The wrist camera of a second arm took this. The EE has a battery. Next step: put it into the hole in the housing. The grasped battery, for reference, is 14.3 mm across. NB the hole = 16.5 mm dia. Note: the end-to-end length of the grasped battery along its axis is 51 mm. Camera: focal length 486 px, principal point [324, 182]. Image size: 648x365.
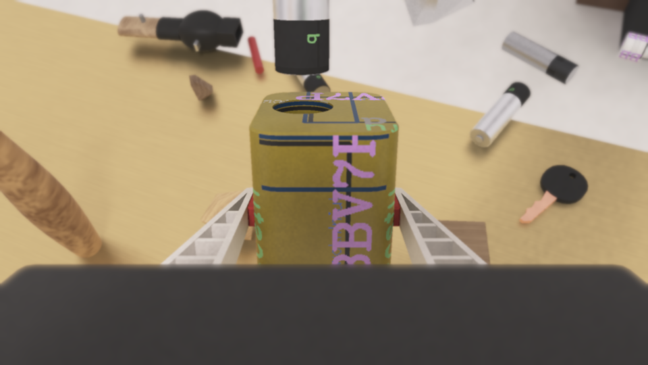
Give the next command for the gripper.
It's lined up and straight, so guide it straight in.
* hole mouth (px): [302, 106]
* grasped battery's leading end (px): [302, 71]
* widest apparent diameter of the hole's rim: 61 px
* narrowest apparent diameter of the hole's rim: 14 px
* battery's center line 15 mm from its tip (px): [301, 10]
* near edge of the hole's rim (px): [303, 114]
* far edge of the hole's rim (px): [302, 99]
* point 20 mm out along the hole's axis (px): [301, 28]
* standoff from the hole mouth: 9.4 mm
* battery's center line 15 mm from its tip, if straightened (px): [301, 10]
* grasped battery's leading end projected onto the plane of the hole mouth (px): [302, 106]
